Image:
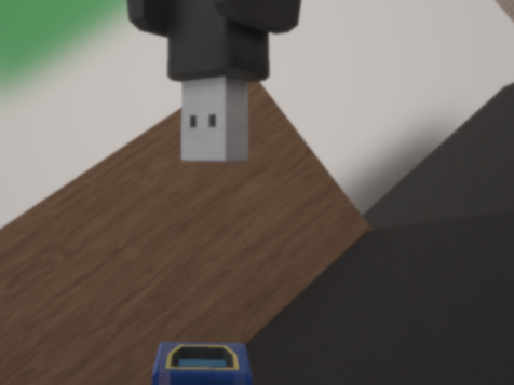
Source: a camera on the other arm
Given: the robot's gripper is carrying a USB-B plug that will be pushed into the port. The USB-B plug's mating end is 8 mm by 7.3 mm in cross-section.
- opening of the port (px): x=202, y=356
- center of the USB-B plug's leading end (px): x=218, y=161
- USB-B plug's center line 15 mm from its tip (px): x=218, y=60
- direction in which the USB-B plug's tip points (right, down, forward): [0.00, 0.99, -0.15]
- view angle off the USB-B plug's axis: 89°
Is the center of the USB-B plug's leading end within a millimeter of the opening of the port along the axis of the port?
no
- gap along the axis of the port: 26.8 mm
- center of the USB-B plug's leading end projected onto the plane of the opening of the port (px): x=216, y=357
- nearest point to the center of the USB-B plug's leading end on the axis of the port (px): x=205, y=161
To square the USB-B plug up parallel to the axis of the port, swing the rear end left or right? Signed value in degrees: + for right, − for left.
1
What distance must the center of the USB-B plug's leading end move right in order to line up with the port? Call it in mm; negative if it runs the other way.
-1.9
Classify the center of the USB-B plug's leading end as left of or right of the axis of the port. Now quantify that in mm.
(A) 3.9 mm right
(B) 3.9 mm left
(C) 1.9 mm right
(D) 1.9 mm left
C
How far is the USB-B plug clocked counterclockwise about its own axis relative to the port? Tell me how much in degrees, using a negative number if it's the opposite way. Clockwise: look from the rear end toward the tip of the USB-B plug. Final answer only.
-39
